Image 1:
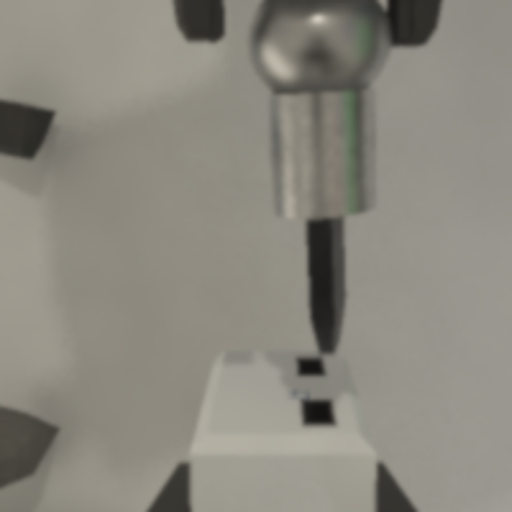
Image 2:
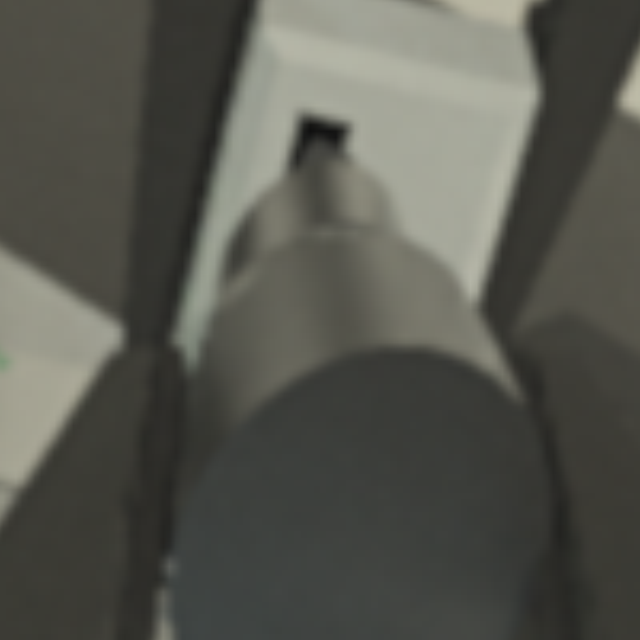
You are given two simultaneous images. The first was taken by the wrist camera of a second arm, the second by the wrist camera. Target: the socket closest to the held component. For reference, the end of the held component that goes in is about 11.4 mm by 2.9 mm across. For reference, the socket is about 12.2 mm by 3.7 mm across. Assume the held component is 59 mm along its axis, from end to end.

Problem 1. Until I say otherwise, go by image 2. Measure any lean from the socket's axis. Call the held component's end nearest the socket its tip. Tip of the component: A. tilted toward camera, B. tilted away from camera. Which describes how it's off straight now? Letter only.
B

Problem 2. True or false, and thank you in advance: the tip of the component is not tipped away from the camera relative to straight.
False

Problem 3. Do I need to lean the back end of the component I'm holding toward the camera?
No.

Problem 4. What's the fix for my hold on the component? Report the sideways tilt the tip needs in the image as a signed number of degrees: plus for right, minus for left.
4°

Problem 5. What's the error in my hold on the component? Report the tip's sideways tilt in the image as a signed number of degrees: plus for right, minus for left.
-4°

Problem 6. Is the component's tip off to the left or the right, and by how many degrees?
The left, 4°

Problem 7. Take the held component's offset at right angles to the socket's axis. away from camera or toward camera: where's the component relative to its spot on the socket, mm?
toward camera, 2.8 mm

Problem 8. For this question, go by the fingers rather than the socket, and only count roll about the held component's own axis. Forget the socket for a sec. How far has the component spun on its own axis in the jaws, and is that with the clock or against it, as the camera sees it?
24 degrees with the clock

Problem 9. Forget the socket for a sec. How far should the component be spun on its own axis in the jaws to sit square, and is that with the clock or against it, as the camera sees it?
24 degrees against the clock

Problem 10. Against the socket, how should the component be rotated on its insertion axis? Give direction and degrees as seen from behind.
Anticlockwise 10°

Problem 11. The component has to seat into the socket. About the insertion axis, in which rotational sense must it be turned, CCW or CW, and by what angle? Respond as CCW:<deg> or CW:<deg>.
CCW:10

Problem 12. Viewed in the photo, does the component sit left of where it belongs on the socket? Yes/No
Yes

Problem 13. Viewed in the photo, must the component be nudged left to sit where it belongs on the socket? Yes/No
No
